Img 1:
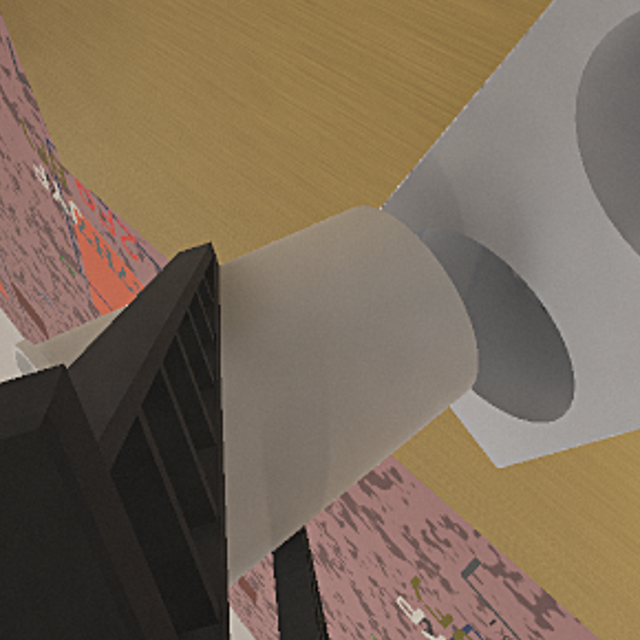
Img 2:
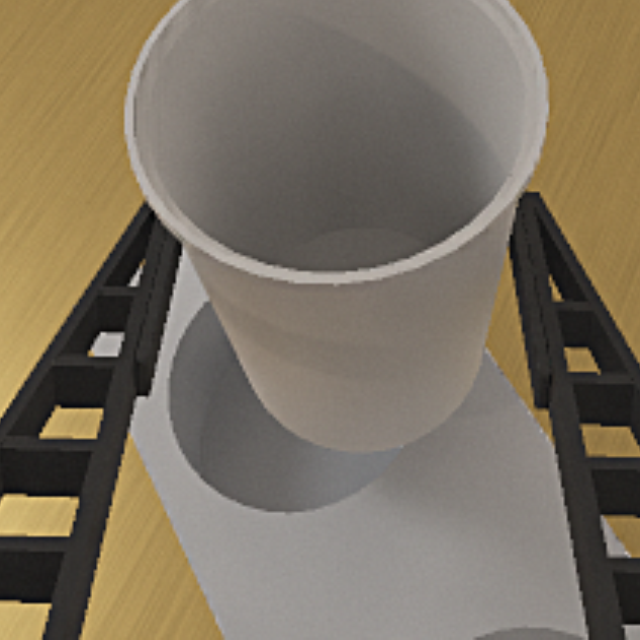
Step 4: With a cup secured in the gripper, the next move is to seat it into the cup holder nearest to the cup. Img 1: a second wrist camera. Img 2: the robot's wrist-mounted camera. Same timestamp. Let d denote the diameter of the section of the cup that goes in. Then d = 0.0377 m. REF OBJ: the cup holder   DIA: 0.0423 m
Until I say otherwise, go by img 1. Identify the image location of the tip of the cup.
[403, 302]
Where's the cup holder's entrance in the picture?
[480, 327]
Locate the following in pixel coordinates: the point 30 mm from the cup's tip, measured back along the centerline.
[262, 388]
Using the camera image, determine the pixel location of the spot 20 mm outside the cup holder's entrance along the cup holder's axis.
[399, 389]
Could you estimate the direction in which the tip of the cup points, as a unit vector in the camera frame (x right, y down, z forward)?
[0.83, -0.48, 0.28]
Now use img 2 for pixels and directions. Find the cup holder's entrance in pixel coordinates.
[294, 377]
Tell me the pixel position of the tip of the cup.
[362, 331]
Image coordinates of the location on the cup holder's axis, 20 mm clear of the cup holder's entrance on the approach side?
[273, 322]
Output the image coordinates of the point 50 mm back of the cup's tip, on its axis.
[341, 147]
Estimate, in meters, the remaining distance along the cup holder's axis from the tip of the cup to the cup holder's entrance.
0.0116 m
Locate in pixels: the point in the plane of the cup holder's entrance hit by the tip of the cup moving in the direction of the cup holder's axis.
[371, 363]
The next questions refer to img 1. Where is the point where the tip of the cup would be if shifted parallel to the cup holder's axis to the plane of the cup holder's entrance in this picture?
[450, 267]
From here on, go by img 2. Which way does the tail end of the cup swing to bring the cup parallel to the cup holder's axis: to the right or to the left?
left
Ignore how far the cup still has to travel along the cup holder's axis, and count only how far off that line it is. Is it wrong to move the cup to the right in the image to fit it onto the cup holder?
Yes
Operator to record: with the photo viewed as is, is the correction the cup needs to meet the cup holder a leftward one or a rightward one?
Leftward
